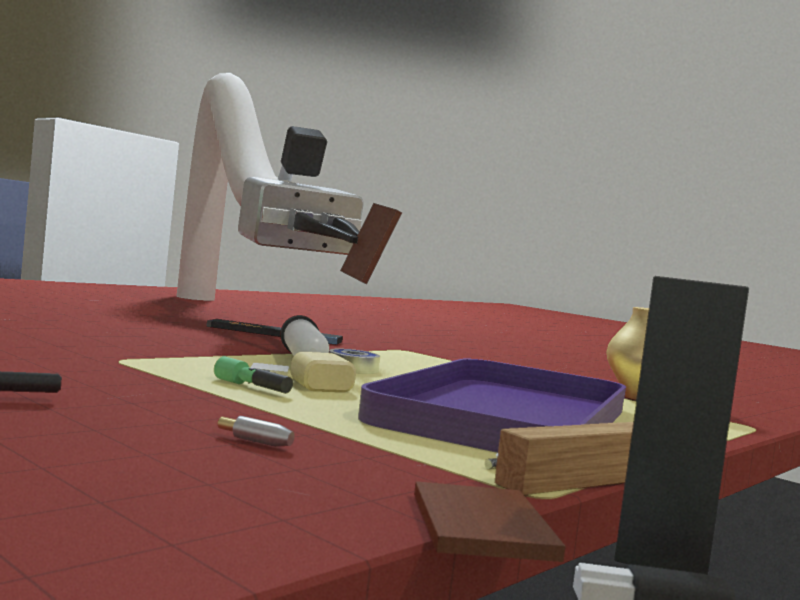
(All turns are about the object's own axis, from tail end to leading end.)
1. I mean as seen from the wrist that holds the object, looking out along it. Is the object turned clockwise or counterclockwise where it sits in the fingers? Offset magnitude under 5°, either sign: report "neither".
counterclockwise
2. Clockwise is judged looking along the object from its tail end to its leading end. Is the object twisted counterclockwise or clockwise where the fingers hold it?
counterclockwise
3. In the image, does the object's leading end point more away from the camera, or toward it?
toward
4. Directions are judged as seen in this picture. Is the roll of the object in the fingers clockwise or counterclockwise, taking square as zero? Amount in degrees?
clockwise, 19°
